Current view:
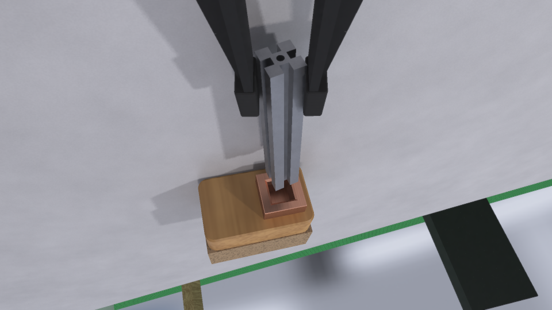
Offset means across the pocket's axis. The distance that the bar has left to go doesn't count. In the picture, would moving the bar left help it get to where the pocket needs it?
No
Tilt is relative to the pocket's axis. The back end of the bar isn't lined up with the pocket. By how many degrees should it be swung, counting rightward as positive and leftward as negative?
+6°
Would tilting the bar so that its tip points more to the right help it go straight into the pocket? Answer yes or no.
no
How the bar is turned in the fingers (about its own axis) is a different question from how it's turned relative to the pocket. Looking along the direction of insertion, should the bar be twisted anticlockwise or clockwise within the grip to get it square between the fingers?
clockwise
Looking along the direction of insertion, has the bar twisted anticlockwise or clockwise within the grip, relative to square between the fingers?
anticlockwise
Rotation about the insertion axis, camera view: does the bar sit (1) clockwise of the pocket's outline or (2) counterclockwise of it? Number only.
2
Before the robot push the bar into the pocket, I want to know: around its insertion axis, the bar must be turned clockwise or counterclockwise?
Clockwise
